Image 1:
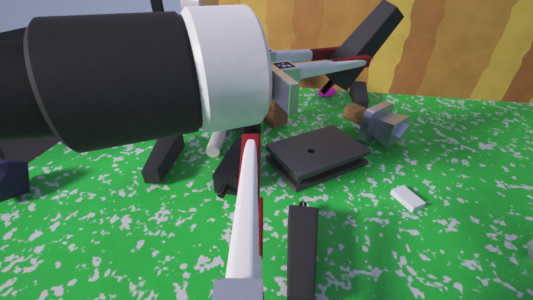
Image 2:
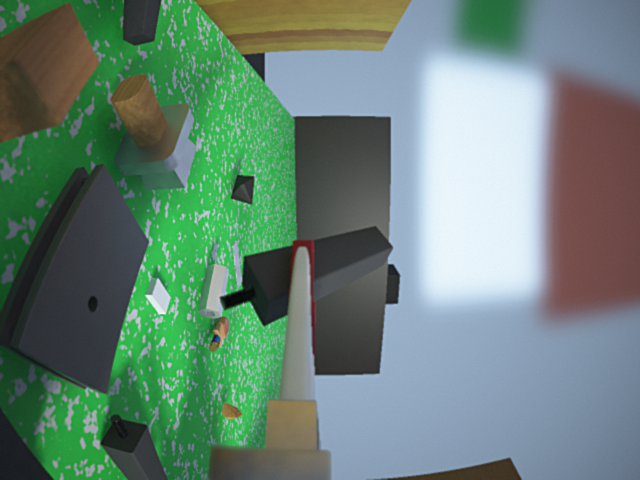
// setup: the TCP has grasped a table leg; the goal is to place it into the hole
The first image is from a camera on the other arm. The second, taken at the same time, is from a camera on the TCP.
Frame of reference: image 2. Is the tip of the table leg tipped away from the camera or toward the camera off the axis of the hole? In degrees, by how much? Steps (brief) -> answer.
If it were straight, the table leg would be seen about 72° from end-on
It's seen about 100° from end-on
Its tail end leans 100 - 72 = 28° away from the camera, so its tip points toward the camera
Final answer: Toward, 28 deg
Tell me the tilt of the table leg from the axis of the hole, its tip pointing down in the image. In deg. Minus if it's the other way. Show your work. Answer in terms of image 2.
Tip at [222, 303]
50 mm back along its center line: [331, 264]
If it were straight, that would be at [357, 304]
The difference has a component of 45.1 px up in the image
At about 2.5 px/mm, that's 45.1 / 2.5 = 18.0 mm
Its tail end leans asin(18.0 / 50) = 21° that way, so its tip points down in the image
Final answer: 21
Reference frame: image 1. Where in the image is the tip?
[322, 92]
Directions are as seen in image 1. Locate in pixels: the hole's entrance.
[310, 150]
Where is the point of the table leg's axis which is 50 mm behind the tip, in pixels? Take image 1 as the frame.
[365, 41]
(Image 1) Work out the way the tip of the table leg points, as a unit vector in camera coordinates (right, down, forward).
[-0.57, 0.69, 0.44]
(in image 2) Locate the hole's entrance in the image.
[93, 304]
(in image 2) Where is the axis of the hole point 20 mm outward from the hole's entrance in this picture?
[129, 307]
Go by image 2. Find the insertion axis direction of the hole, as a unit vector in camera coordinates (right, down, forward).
[-1.00, 0.01, 0.01]
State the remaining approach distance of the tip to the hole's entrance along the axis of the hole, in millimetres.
59.8 mm
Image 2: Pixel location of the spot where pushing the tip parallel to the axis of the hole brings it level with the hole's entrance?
[97, 296]
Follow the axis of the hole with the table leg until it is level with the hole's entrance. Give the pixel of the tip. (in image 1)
[314, 150]
